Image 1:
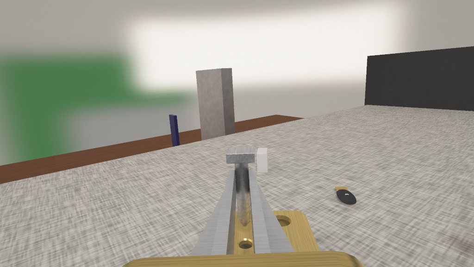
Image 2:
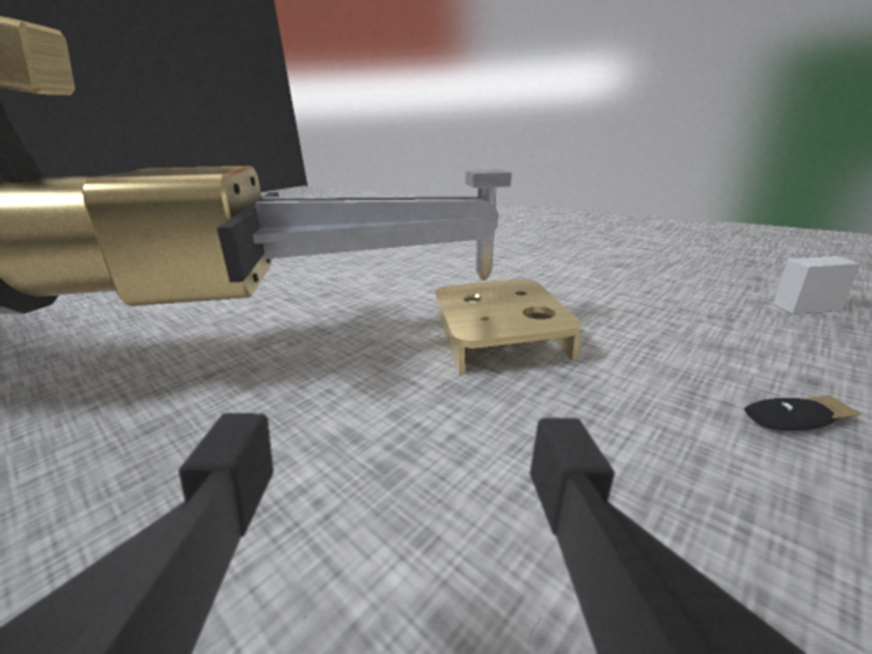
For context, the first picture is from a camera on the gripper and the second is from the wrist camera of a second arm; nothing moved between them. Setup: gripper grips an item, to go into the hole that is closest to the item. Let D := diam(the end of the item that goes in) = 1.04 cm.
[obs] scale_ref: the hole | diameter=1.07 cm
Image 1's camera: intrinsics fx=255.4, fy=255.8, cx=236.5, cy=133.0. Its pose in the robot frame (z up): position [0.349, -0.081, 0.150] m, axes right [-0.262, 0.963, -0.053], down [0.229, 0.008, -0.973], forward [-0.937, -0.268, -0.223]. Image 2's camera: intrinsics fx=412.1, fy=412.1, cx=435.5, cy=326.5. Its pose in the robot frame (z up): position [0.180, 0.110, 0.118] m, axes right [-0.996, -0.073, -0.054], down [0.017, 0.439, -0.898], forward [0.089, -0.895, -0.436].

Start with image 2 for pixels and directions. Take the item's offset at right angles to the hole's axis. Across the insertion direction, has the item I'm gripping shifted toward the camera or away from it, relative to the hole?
It has shifted away from the camera.
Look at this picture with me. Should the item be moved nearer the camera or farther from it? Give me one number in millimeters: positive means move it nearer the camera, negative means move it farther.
+1.9 mm
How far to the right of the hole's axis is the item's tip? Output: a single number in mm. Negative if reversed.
6.9
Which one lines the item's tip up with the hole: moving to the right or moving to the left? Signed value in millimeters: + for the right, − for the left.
-6.9
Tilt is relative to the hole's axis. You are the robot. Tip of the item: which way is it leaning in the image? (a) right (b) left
b
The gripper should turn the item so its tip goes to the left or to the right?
So the tip goes to the right.
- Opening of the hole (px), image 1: [245, 243]
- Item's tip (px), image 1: [244, 225]
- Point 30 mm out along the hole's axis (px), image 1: [243, 208]
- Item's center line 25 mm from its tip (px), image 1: [243, 195]
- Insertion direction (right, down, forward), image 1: [0.05, 0.97, 0.22]
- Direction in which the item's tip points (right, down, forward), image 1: [0.06, 0.98, 0.18]
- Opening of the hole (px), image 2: [472, 298]
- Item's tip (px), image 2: [483, 279]
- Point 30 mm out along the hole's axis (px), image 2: [471, 250]
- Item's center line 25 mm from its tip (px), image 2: [485, 238]
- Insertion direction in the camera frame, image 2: [0.05, 0.90, 0.44]
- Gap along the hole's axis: 11.5 mm
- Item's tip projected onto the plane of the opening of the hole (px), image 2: [483, 297]
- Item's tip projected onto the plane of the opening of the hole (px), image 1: [245, 237]
